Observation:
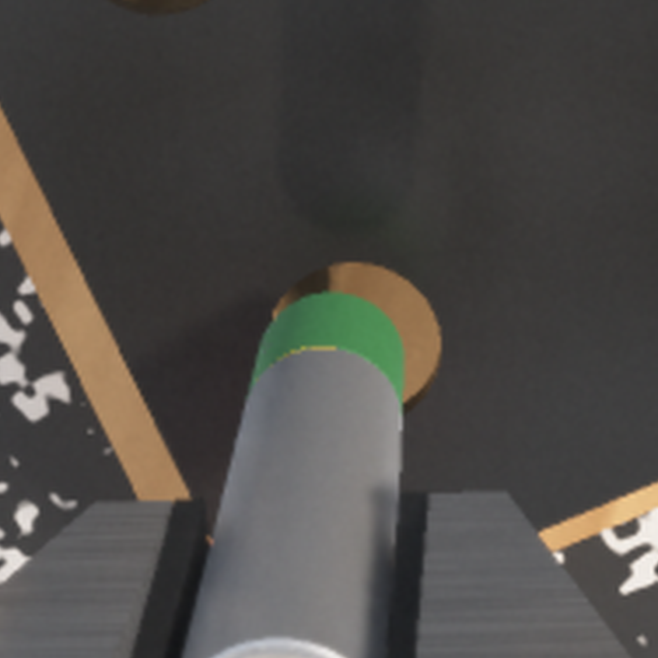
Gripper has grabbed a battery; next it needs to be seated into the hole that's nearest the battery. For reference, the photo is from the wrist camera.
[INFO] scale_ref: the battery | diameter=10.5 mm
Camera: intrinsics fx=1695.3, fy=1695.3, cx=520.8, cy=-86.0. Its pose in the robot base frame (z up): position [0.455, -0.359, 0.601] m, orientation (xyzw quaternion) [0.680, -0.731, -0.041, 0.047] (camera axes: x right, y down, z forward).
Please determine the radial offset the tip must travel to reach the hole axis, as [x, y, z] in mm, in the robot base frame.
[-1.9, -0.8, 0.0]
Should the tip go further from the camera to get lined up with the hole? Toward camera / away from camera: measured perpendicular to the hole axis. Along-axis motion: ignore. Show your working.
Tip at (332, 359), hole at (353, 347)
Gap along the axis ≈ 7.1 mm
Pushed straight in, it lands at (341, 323)
Its miss has a component of 20.2 px nearer to the camera
Scale that way ≈ 12.55 px/mm
Offset = 20.2 / 12.55 = 1.6 mm
=> Yes
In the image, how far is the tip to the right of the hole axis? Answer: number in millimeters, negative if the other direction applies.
-1.4
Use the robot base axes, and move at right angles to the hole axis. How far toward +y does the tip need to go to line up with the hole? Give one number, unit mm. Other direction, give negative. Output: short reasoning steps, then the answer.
Move to the right ≈ 1.4 mm, along [-0.30, -0.95, 0.00]
Move further from the camera ≈ 1.6 mm, along [-0.95, 0.30, 0.00]
y: 1.4 × -0.95 + 1.6 × 0.3 = -0.8 mm
=> -0.8
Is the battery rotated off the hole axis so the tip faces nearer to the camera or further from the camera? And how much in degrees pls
Nearer, 1°
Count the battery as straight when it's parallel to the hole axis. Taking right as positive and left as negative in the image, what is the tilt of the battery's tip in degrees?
-2°
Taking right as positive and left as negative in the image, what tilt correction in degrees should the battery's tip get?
2°
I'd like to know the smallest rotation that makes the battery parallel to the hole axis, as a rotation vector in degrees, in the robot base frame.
[-2, 2, 0]
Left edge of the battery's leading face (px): (263, 345)
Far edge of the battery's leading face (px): (316, 423)
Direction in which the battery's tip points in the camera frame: [-0.05, -0.15, 0.99]
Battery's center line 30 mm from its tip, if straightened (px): (278, 569)
